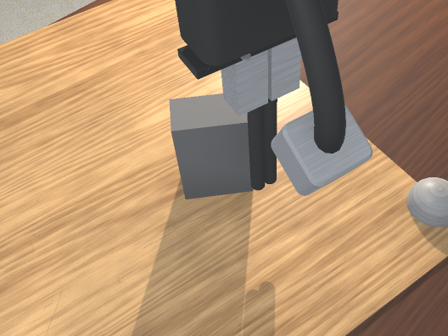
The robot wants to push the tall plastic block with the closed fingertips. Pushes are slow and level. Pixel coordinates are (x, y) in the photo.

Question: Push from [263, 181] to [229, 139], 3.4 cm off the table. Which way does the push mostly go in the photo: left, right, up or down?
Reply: up

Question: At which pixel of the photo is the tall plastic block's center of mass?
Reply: [213, 147]

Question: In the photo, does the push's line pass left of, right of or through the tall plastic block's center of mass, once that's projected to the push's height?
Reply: Right of it

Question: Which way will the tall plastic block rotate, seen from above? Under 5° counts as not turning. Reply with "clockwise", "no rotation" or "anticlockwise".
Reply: anticlockwise
